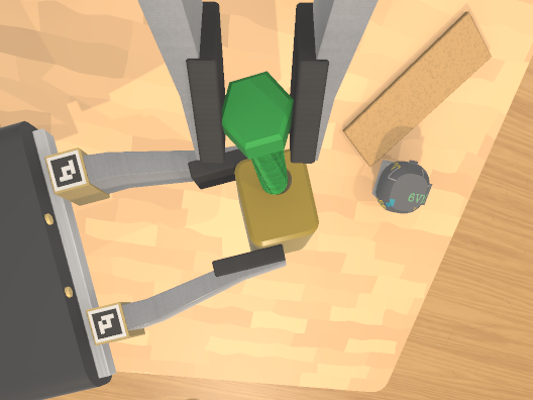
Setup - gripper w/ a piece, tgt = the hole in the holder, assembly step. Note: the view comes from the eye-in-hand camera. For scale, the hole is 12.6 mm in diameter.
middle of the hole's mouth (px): [277, 179]
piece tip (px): [274, 181]
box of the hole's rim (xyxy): [262, 164, 291, 194]
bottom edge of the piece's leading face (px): [274, 194]
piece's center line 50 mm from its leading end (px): [263, 141]
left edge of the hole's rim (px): [262, 179]

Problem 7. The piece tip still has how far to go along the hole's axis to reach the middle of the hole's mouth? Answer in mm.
Can't tell exactly when looking along the axis: roughly 0 to 15 mm. A look from the side would settle it.
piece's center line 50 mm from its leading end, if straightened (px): [279, 140]
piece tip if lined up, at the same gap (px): [277, 179]

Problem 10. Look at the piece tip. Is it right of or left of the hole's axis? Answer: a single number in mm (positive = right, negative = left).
-1.3

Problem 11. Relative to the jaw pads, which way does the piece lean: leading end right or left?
right

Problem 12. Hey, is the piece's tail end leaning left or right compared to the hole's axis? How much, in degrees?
left, 6 deg

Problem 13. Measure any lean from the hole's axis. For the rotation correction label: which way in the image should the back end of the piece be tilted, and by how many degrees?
Right, 6°

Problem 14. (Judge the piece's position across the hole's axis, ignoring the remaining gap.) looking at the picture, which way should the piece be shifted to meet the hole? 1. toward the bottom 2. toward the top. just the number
2

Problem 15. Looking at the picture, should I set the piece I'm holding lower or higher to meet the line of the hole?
higher
